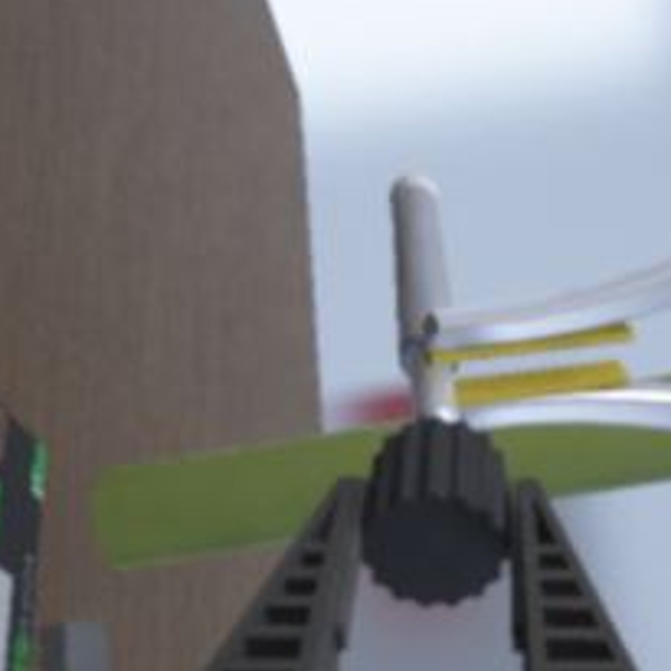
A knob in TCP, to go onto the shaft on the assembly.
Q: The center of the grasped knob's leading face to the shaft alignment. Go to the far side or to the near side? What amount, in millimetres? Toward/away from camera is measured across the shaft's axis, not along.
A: 5.8 mm to the far side

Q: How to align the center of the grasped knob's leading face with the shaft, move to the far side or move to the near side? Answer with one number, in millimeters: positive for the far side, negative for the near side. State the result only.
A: 5.8

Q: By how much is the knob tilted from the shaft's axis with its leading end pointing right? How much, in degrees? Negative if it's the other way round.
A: 5

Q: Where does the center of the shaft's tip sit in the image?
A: (436, 430)

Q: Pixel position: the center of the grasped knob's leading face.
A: (439, 472)

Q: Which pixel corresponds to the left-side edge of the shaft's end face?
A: (420, 432)

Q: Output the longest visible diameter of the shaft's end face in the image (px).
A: 33

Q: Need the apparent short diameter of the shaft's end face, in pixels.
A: 28

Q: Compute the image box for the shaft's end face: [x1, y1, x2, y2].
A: [420, 416, 453, 444]

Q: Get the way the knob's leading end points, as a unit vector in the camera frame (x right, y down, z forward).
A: [-0.01, -0.51, 0.86]

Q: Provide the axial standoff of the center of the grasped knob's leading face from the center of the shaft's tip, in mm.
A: 20.6

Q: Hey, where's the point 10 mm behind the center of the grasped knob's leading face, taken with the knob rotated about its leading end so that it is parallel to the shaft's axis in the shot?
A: (443, 512)

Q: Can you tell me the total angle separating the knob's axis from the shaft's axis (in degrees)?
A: 6
